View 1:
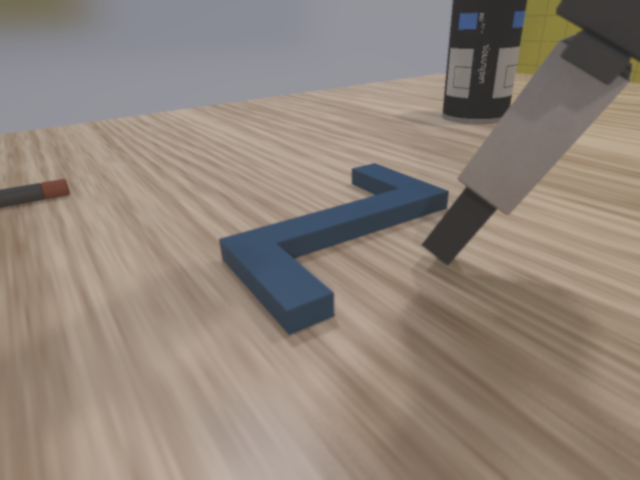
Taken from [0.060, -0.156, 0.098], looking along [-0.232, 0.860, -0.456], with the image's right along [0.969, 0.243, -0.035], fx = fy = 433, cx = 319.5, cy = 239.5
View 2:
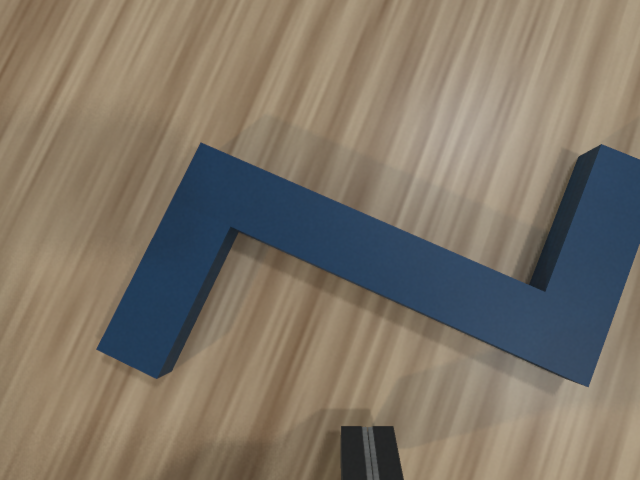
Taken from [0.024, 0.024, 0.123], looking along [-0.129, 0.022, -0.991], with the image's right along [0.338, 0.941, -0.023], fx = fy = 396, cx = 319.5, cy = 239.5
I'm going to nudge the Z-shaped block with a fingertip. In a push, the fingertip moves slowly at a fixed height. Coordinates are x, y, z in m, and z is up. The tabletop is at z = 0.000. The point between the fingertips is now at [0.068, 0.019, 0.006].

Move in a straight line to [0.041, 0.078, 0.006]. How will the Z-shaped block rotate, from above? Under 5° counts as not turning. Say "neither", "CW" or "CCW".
CCW

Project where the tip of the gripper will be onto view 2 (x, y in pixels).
[526, 282]
